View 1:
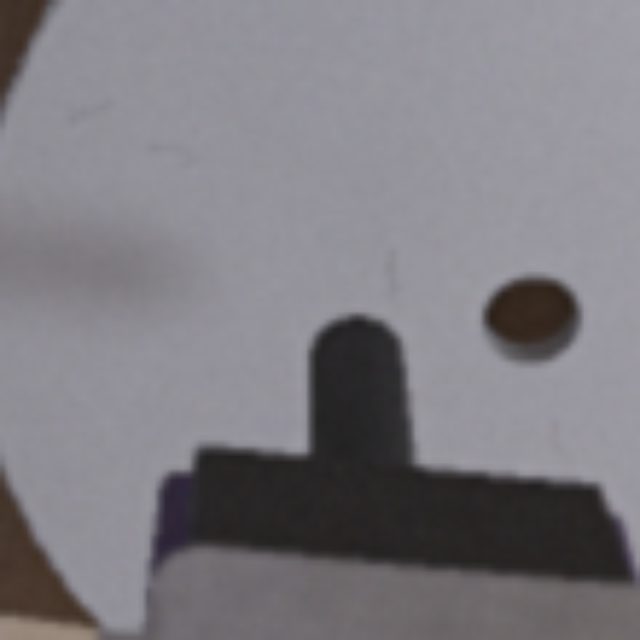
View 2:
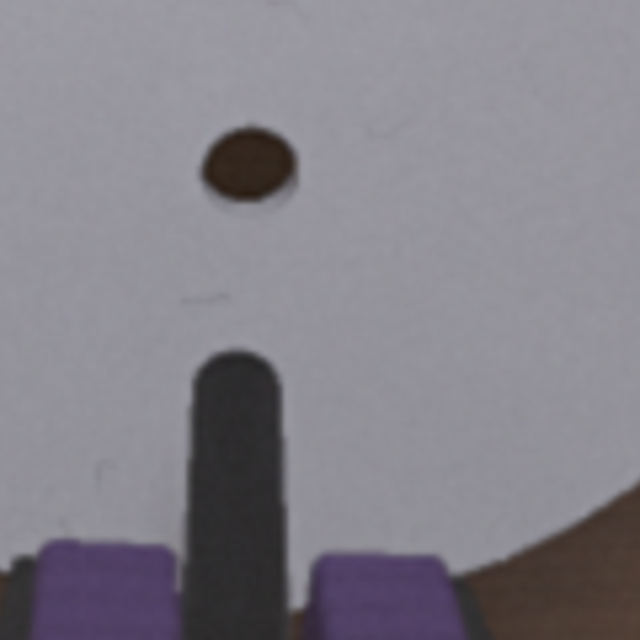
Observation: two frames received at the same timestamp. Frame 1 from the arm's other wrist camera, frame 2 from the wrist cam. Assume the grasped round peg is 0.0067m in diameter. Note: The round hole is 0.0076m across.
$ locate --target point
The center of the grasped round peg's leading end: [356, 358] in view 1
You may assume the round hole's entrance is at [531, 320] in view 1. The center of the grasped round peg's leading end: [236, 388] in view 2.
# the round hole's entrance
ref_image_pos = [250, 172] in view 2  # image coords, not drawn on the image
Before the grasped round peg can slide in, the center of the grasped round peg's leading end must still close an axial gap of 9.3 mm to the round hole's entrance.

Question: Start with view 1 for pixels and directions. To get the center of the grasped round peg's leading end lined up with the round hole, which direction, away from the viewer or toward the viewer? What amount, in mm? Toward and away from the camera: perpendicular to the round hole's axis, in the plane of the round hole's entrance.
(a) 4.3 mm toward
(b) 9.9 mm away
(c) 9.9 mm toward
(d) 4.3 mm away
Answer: d

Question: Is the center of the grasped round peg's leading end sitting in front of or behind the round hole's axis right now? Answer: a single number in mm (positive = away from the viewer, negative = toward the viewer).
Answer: -4.3

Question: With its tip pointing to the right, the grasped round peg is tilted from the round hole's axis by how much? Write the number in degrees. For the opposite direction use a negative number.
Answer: -1

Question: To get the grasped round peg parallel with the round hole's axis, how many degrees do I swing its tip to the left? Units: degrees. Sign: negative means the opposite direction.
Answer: -1

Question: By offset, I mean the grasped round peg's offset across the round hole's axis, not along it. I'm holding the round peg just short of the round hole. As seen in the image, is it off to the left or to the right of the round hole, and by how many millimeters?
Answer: To the left, 12.8 mm

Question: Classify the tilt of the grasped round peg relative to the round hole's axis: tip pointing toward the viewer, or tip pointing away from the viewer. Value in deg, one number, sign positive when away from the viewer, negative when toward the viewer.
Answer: 4

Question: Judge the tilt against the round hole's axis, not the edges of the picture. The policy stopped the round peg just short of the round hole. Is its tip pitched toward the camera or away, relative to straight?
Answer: Its tip is pitched away from the camera.
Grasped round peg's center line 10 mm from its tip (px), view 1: [360, 429]
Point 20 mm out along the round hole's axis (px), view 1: [562, 473]
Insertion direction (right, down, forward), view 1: [0.04, -0.43, 0.90]
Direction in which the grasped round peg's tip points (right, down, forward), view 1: [0.03, -0.37, 0.93]
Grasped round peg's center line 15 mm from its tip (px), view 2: [236, 502]
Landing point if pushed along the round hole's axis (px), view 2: [228, 329]
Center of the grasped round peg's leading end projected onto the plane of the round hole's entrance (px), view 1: [354, 293]
